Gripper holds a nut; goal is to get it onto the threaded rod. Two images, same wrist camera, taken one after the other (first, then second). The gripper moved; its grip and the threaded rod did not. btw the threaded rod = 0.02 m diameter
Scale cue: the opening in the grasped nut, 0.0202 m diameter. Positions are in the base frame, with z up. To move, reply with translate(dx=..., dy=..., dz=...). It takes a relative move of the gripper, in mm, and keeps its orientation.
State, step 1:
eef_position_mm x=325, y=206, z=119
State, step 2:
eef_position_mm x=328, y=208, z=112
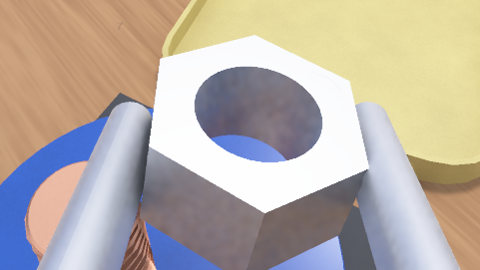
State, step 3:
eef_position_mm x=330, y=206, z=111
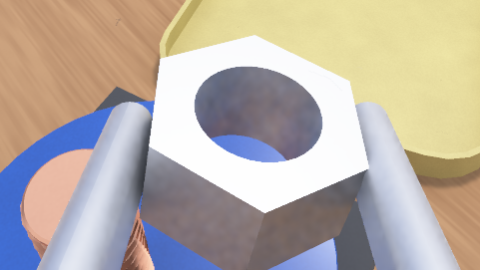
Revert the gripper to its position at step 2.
translate(dx=-2, dy=2, dz=1)
